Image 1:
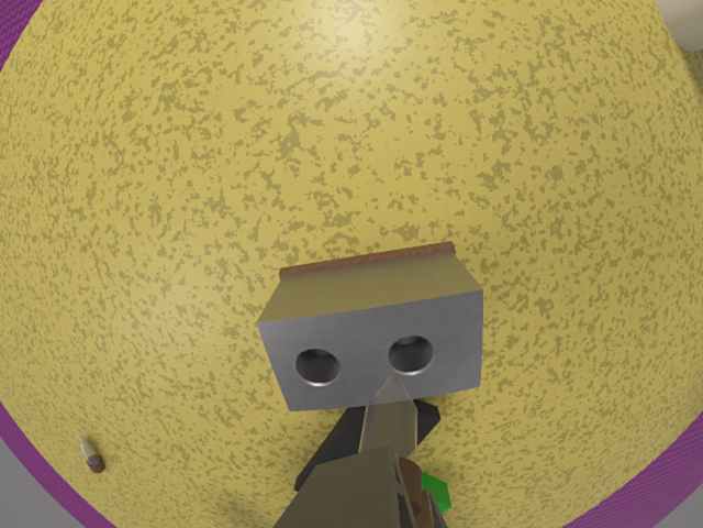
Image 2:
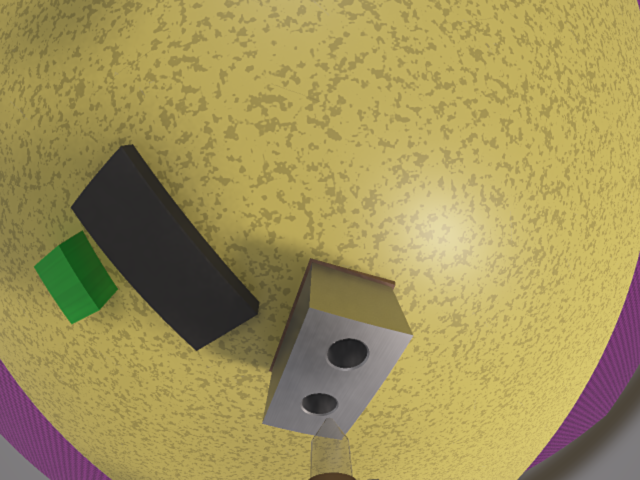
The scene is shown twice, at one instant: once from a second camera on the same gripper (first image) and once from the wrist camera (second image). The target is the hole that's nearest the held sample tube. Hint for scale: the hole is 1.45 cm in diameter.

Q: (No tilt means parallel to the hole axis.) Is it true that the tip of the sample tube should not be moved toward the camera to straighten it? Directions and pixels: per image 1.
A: Yes

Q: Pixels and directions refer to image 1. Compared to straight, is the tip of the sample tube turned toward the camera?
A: Yes

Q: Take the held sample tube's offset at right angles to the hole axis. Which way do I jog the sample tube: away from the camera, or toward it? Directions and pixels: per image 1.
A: away

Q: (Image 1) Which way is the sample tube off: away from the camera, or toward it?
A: toward

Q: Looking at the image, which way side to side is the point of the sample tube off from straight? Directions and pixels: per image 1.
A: Right

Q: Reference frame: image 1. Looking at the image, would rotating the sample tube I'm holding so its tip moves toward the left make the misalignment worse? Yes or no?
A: No
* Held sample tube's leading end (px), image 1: (393, 380)
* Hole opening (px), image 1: (411, 356)
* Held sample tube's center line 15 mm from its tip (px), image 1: (390, 421)
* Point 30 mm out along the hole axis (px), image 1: (426, 427)
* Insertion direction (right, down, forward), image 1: [0.03, -0.34, 0.94]
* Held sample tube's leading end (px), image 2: (329, 420)
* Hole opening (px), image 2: (319, 405)
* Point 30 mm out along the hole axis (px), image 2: (319, 467)
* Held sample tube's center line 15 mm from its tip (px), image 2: (330, 450)
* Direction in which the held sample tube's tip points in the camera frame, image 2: [0.00, -0.18, 0.98]
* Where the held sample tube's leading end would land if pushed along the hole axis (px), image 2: (328, 397)
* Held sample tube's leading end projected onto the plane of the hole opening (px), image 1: (390, 354)

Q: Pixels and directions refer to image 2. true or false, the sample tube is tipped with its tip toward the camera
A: false

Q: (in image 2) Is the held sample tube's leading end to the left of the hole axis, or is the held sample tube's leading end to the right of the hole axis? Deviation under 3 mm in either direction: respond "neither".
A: Right

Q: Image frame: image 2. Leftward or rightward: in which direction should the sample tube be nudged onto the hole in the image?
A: Leftward
